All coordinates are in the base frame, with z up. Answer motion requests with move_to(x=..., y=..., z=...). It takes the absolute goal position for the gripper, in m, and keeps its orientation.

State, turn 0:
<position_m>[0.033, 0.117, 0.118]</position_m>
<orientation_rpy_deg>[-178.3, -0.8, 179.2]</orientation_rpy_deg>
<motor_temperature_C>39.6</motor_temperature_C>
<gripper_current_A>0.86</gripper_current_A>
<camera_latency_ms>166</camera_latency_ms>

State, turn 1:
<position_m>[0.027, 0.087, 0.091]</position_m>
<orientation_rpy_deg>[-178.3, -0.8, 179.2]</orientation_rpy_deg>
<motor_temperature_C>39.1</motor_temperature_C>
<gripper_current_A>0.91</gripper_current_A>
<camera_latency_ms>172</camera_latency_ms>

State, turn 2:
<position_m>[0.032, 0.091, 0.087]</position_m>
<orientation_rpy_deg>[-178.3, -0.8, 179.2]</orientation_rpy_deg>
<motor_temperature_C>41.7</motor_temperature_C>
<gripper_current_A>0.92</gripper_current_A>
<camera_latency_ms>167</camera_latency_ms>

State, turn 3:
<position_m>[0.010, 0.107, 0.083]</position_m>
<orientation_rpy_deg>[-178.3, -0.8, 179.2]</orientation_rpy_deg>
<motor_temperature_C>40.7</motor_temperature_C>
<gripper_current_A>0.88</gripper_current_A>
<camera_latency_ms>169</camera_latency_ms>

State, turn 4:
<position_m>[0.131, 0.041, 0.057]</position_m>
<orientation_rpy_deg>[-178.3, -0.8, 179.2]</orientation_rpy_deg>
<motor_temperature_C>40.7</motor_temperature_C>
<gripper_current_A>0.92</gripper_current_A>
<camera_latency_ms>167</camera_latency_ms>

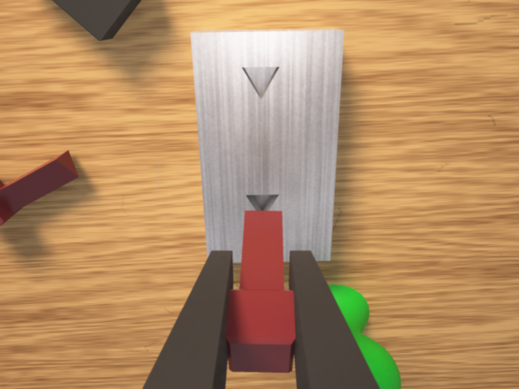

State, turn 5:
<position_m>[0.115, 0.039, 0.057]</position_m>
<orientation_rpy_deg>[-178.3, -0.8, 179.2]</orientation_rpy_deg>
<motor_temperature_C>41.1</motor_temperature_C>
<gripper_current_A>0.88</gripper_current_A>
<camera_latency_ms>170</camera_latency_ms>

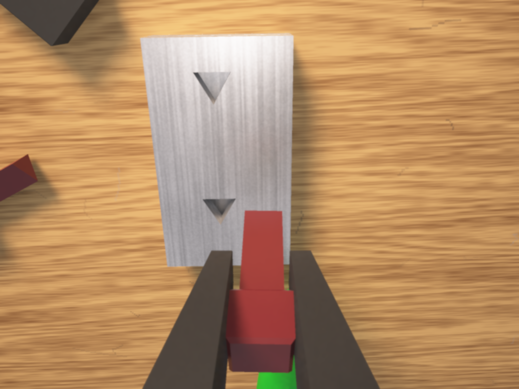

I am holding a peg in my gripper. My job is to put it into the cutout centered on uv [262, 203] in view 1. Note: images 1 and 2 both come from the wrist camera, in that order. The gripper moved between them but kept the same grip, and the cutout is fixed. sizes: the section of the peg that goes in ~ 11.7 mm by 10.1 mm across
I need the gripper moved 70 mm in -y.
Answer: move_to(x=0.115, y=-0.031, z=0.057)
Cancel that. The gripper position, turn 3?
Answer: [0.010, 0.107, 0.083]
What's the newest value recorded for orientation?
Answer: [-178.3, -0.8, 179.2]
